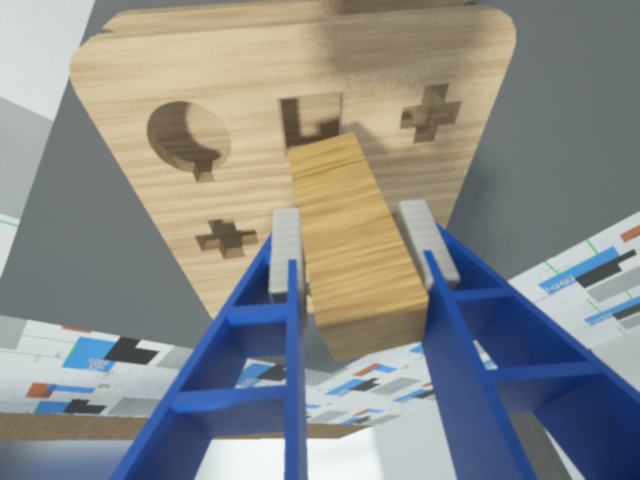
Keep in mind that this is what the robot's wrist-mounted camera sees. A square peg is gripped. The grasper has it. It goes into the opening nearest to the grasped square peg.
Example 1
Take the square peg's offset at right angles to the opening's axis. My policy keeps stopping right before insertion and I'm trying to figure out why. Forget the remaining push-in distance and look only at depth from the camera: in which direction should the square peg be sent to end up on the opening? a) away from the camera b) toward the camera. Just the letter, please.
b
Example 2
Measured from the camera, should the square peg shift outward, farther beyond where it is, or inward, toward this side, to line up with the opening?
Inward
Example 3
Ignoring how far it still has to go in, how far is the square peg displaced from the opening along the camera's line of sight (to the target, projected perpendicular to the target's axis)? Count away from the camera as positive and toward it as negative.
+5.3 mm
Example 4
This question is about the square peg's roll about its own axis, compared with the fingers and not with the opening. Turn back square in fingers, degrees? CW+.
+10.4°
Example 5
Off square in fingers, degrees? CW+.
-10.4°
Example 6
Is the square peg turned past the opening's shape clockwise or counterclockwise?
counterclockwise
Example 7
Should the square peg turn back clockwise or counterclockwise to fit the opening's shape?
clockwise
